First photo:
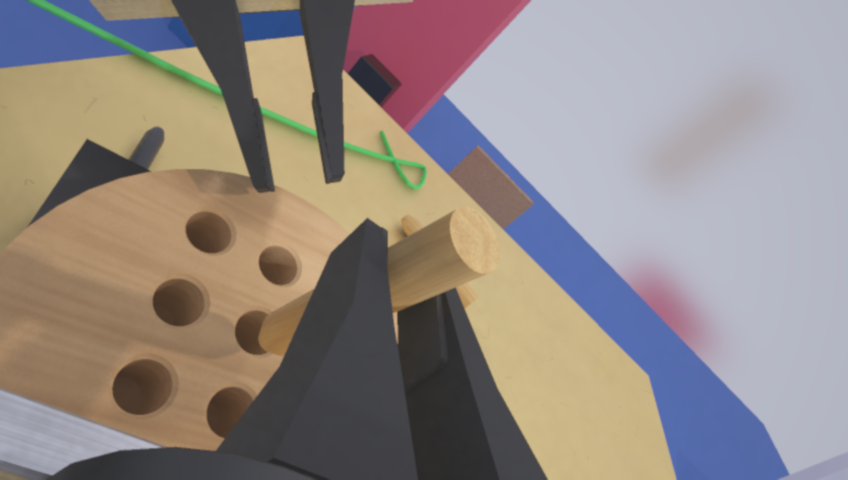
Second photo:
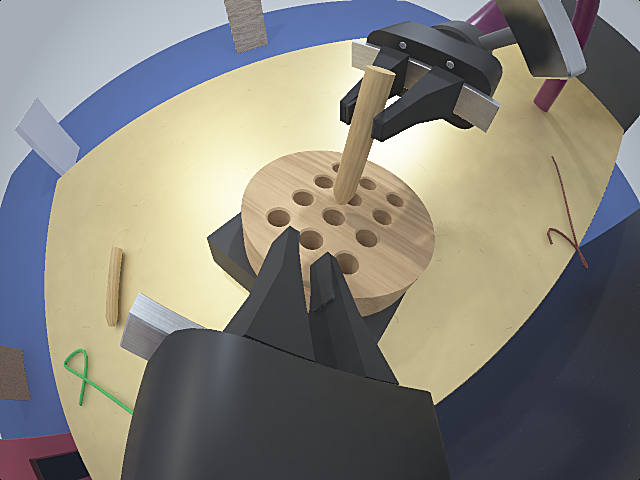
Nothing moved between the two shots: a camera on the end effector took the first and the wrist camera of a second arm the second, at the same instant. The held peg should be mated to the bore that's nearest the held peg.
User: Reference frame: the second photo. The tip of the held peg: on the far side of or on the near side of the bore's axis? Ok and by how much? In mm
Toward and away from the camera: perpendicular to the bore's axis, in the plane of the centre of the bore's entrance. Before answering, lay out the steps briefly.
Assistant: The second photo: tip at (341, 201), bore at (334, 216)
The first photo: tip at (270, 339), bore at (258, 331)
Let g be the gap along the axis, d the offset away from the second photo's camera, and s the offset to the right in the second photo
s ≈ 1.3 mm
In the second photo it looks 10.8 mm out along the axis: 0.72 g + 0.7 d = 10.8
In the first photo it looks 3.9 mm across the axis (down is positive): 0.89 d - 0.45 s = 3.9
Solving: g = 10.1 mm, d = 5.0 mm
Final answer: far side, 5.0 mm

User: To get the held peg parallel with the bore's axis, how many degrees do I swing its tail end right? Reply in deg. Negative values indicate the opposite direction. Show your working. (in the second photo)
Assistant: Tip at (341, 201)
50 mm back along its center line: (361, 134)
If it were straight, that would be at (361, 134)
The difference has a component of 0.0 px left
At about 1.86 px/mm, that's 0.0 / 1.86 = 0.0 mm
Its tail end leans asin(0.0 / 50) = 0° that way
Final answer: 0

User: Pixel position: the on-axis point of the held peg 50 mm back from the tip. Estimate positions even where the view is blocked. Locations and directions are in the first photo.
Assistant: (364, 293)

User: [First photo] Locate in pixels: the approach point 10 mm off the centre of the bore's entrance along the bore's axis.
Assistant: (272, 324)

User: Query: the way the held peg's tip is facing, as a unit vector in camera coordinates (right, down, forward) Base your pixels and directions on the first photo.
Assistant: [-0.67, 0.35, 0.66]

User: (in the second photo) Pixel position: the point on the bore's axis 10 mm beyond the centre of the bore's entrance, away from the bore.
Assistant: (337, 205)

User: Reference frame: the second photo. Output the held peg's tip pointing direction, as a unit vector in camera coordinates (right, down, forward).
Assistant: [-0.17, 0.61, 0.77]

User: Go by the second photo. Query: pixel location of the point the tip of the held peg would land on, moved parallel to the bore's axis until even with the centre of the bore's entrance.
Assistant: (337, 211)

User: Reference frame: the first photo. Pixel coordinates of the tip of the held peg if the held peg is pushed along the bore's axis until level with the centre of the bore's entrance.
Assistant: (255, 346)

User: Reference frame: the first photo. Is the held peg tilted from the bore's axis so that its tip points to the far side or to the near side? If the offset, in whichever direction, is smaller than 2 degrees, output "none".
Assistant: none
